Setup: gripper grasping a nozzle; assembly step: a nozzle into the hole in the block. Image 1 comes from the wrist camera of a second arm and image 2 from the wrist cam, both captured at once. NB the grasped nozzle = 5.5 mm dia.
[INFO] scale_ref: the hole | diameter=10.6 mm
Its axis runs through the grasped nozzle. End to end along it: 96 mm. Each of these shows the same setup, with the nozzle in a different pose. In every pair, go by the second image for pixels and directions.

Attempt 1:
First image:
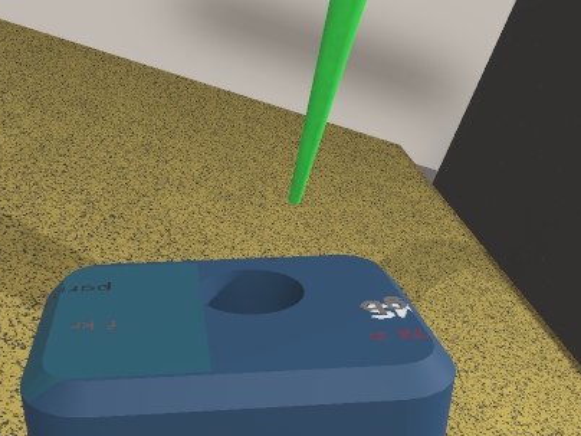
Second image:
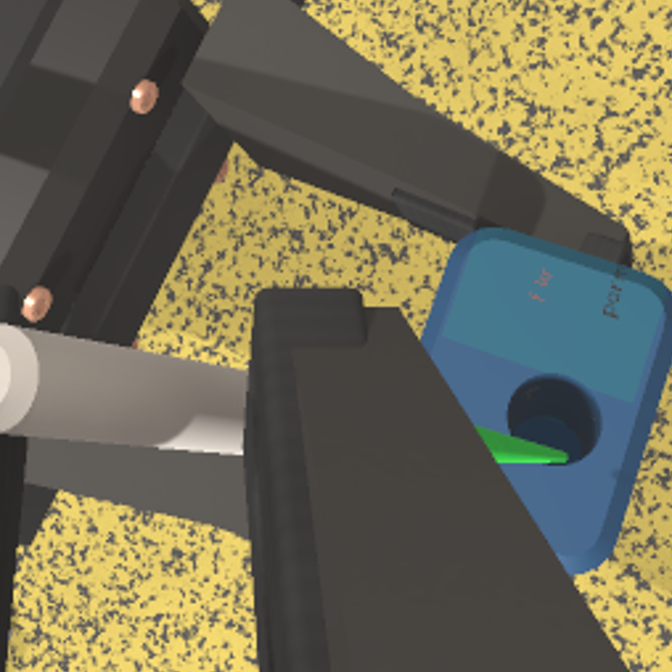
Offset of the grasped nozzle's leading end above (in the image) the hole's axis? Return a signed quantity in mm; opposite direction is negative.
-4.8
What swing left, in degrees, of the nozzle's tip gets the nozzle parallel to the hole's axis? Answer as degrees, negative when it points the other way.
19
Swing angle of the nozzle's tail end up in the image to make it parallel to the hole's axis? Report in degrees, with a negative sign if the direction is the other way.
1
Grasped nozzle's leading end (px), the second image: (562, 456)
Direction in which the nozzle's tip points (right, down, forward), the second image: [0.56, 0.24, 0.79]

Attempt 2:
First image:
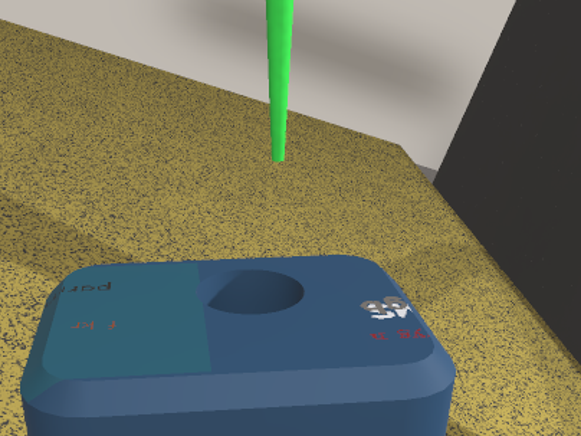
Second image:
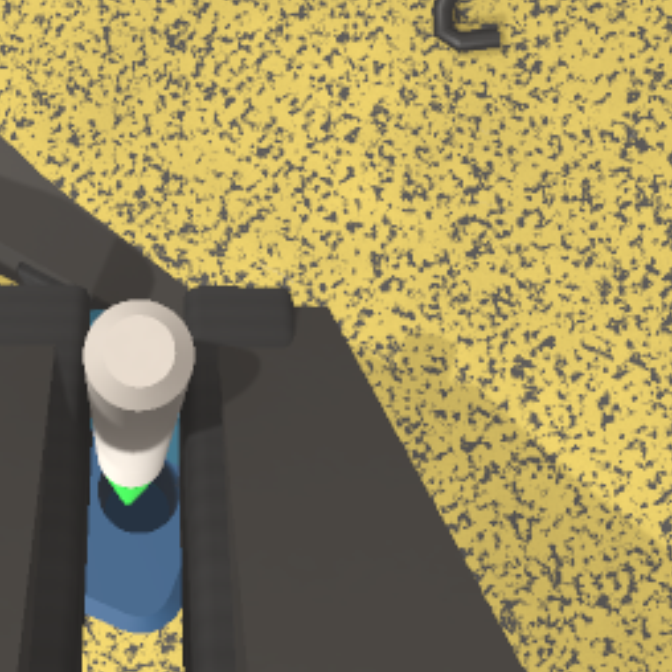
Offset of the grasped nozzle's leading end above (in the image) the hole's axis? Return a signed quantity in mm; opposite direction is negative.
-1.9
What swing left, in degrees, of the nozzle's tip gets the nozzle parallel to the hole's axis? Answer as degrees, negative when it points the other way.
0
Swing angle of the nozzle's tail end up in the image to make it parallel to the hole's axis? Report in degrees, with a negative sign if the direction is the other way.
-1
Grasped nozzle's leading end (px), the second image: (127, 499)
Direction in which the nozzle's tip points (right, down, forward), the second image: [-0.02, 0.35, 0.94]
